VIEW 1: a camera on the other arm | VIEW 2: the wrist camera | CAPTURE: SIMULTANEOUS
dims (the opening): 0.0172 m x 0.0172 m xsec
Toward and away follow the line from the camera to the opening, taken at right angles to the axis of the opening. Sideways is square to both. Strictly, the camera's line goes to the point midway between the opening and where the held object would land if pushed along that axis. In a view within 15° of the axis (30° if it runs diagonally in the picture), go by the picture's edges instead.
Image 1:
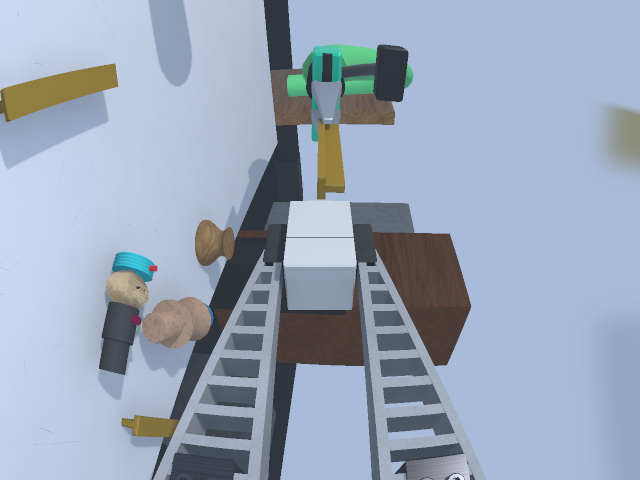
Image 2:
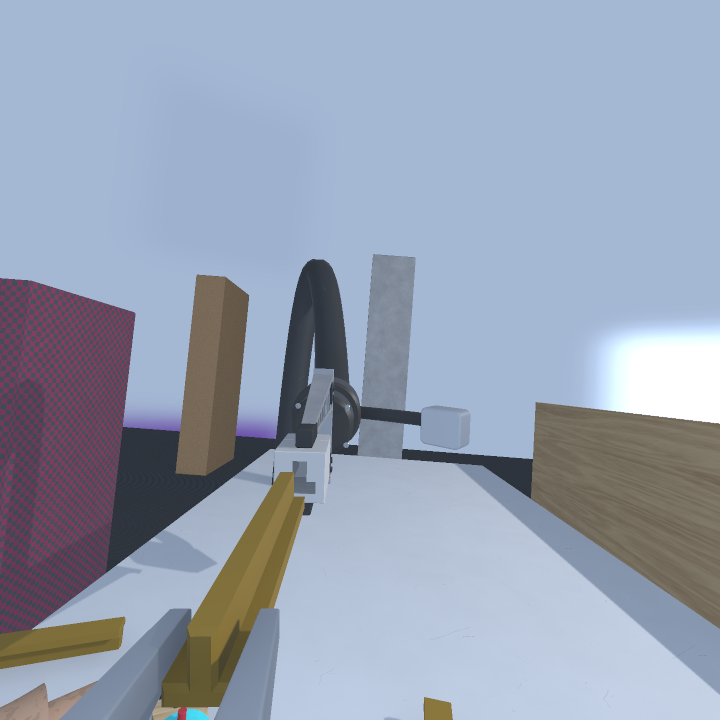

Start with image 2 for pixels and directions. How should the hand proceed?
Move the held peg 3 mm right and 5 mm farther from the camera. Then push it straight in.

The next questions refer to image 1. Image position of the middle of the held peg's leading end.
[331, 189]

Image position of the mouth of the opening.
[319, 223]

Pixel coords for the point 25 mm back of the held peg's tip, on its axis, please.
[330, 167]

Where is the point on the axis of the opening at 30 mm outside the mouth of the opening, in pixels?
[319, 190]

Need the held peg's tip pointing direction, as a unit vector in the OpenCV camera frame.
[0.00, 0.65, -0.76]

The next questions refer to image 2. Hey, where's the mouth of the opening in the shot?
[299, 477]

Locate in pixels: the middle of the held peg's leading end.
[287, 488]

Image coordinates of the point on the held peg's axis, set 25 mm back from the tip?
[275, 514]

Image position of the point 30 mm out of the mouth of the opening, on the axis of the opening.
[289, 500]

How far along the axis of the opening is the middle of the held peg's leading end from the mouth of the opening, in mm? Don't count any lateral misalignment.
32 mm

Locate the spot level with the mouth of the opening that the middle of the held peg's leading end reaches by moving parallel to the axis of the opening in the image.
[298, 465]

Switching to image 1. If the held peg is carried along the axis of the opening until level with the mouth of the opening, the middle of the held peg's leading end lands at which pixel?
[332, 224]
